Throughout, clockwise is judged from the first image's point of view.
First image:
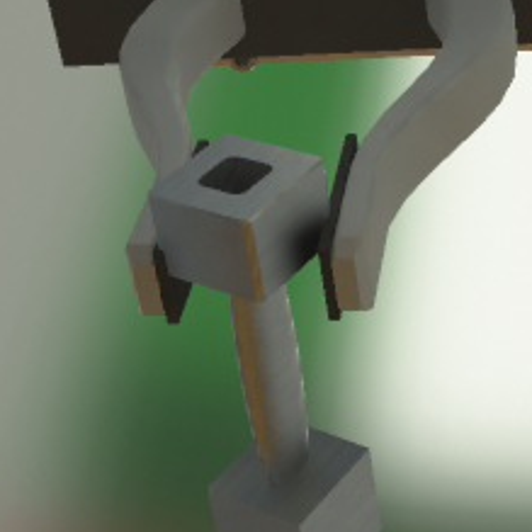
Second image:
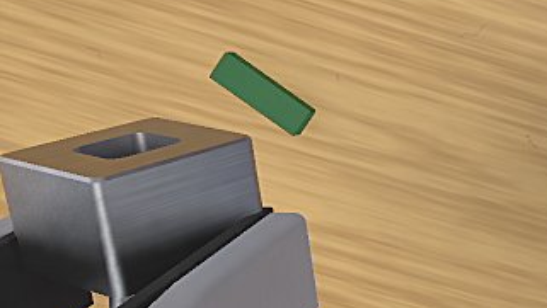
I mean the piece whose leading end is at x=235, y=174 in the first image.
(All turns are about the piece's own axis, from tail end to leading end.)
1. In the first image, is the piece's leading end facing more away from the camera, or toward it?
toward
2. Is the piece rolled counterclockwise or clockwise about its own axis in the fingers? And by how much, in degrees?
27° clockwise
